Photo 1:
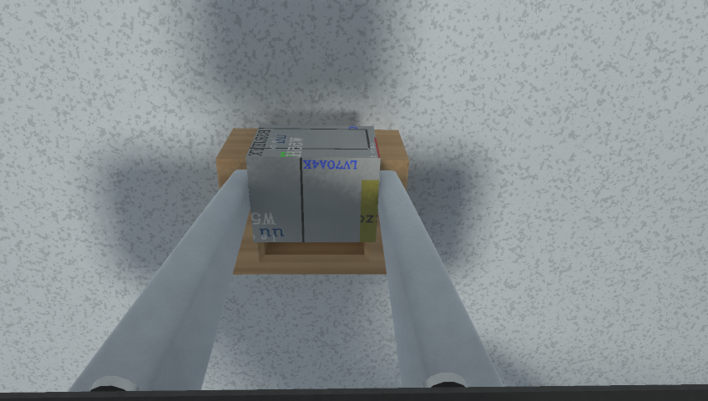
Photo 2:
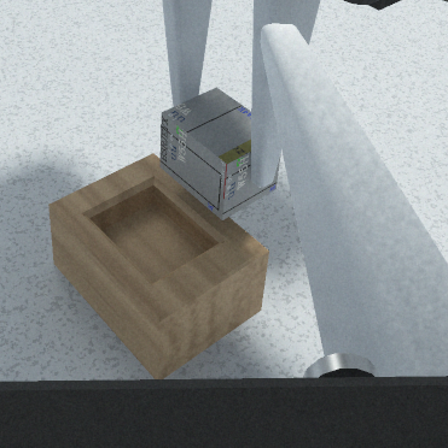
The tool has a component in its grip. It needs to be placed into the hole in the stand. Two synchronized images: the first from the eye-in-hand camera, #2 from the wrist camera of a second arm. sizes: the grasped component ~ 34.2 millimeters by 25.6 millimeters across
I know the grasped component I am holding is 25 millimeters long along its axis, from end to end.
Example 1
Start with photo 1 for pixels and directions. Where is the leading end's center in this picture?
(317, 164)

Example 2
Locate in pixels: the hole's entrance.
(314, 224)

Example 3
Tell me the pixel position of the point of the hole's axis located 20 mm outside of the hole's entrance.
(311, 256)

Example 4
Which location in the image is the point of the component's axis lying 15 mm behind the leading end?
(315, 185)

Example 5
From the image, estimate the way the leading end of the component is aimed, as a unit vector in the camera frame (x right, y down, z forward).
[-0.04, -0.47, 0.88]

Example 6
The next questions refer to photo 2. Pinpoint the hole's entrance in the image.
(153, 226)

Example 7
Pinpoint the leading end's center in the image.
(217, 178)

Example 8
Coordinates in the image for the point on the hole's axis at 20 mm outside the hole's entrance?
(154, 183)

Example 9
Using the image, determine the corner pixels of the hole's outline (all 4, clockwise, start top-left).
(89, 214), (153, 180), (219, 239), (153, 279)

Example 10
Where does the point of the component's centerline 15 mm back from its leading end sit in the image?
(219, 145)

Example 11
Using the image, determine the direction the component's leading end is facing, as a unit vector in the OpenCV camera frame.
[-0.04, 0.83, 0.56]

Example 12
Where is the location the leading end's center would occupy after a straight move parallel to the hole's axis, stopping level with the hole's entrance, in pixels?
(215, 196)

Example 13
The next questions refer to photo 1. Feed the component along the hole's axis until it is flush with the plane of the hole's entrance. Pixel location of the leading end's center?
(318, 153)

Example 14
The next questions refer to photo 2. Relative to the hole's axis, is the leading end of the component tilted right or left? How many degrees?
0 degrees

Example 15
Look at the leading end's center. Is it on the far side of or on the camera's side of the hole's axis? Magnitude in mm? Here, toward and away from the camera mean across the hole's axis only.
16.7 mm to the far side

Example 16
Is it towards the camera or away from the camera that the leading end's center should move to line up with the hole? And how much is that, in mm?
16.7 mm towards

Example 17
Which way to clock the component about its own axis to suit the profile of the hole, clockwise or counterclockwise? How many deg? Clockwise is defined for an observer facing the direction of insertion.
0 degrees
